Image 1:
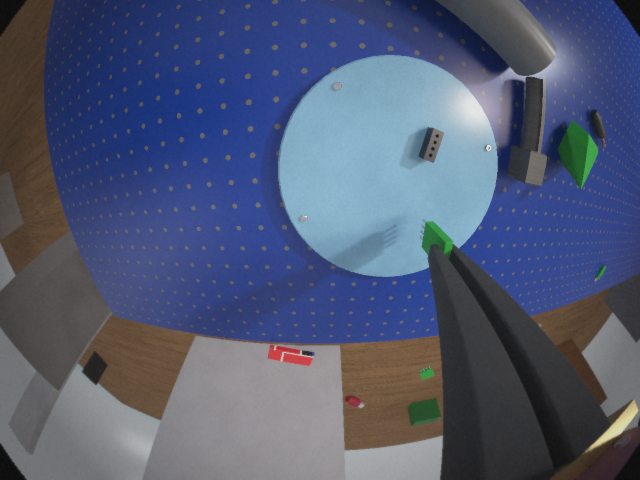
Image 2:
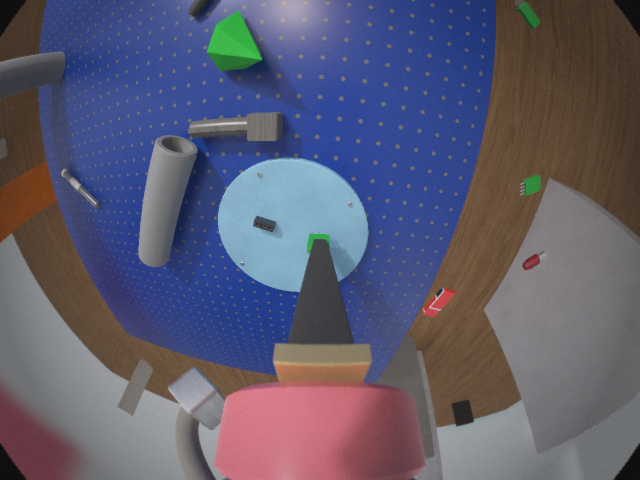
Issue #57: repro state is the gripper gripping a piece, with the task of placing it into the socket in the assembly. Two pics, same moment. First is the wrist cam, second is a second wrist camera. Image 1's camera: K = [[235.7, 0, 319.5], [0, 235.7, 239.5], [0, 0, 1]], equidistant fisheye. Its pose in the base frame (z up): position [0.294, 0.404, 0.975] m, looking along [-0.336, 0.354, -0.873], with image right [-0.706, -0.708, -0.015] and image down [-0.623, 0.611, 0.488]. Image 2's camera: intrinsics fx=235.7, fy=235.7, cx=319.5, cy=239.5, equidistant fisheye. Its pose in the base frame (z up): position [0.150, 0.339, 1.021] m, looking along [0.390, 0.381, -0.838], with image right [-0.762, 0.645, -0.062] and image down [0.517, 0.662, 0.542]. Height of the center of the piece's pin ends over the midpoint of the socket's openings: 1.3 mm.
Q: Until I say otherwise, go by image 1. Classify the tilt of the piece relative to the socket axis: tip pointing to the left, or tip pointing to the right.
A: Left
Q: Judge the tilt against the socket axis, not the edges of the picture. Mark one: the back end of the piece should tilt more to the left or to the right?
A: left
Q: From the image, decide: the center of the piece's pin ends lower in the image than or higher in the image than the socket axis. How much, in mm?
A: 44.8 mm lower
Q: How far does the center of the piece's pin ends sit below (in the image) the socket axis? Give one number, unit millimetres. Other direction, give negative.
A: +44.8
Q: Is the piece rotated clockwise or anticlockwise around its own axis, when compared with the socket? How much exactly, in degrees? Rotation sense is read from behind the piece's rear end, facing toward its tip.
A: 18 deg anticlockwise
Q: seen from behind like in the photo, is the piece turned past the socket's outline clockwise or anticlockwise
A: anticlockwise
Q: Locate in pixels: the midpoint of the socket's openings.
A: [434, 145]
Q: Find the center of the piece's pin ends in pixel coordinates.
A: [421, 228]
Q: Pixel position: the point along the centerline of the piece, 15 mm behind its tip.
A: [434, 242]
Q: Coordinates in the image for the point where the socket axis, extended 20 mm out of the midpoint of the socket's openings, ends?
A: [453, 152]
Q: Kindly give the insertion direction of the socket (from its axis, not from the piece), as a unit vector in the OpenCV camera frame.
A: [0.02, -0.49, 0.87]
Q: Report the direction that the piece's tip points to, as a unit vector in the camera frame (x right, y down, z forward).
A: [-0.07, -0.50, 0.86]
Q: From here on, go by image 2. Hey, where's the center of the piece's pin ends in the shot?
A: [319, 232]
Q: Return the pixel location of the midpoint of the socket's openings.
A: [263, 226]
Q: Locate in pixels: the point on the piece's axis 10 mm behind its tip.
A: [319, 238]
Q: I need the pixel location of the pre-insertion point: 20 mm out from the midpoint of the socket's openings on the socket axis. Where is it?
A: [256, 239]
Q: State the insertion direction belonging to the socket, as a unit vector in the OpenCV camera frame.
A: [0.06, -0.54, 0.84]
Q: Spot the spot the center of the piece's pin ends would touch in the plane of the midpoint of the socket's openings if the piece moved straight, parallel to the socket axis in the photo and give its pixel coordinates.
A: [319, 231]
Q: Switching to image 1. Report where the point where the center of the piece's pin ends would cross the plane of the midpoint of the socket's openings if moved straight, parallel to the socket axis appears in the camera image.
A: [421, 227]
